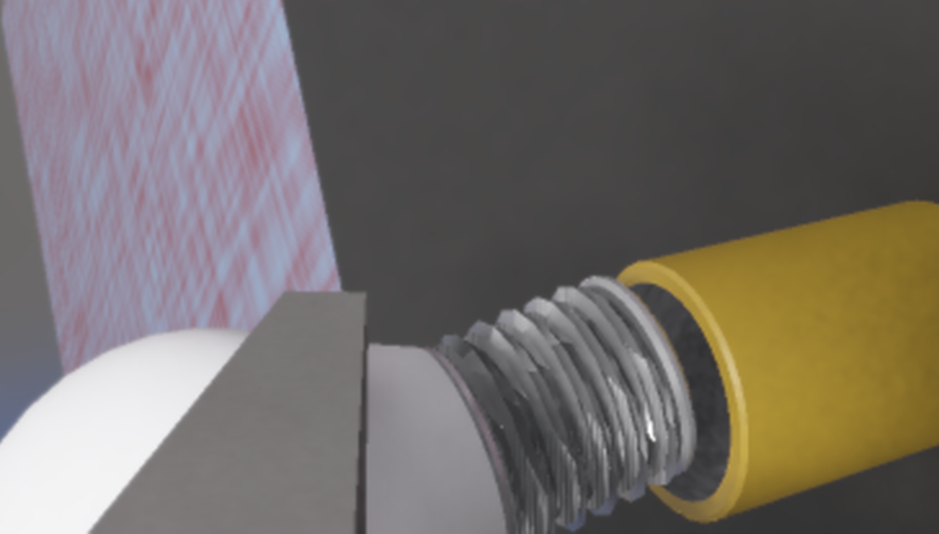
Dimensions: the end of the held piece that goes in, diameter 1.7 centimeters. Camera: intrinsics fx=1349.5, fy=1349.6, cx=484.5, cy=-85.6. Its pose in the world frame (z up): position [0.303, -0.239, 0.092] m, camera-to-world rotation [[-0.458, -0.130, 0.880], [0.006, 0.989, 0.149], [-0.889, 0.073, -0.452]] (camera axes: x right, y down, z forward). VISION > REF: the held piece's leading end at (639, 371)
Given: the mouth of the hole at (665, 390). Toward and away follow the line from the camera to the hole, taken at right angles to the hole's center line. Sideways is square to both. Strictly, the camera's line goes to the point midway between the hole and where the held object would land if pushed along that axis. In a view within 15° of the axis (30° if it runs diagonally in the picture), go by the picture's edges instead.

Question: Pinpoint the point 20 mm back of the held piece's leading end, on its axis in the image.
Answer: (417, 473)
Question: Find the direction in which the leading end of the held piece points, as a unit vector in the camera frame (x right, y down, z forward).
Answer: [0.88, -0.24, 0.41]
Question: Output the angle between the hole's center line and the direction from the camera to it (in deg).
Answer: 59.3°
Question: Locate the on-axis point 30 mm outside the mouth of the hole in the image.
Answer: (327, 485)
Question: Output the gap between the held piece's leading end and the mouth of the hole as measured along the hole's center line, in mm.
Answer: 3.7 mm
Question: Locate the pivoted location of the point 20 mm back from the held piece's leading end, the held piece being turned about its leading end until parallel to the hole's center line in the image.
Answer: (413, 432)
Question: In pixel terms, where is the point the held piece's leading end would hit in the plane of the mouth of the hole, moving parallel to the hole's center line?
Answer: (676, 361)
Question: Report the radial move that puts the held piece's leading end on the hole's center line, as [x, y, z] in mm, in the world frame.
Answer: [1.6, 3.3, 0.0]
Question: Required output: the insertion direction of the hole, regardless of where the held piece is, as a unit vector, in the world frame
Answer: [0.00, 0.00, -1.00]
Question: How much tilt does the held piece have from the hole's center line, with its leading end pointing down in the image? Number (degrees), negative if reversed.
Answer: -8.2
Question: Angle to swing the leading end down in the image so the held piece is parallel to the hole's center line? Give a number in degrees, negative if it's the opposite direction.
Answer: 8.2
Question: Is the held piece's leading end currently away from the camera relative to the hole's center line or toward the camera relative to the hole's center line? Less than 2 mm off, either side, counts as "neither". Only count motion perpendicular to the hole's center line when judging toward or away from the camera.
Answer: toward
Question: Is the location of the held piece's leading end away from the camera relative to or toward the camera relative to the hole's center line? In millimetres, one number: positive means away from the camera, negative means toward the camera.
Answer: -3.1
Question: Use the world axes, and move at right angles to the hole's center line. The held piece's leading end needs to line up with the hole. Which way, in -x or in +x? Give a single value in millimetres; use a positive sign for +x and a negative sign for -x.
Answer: 1.6
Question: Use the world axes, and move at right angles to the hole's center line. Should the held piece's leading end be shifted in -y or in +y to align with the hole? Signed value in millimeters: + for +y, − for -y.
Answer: 3.3
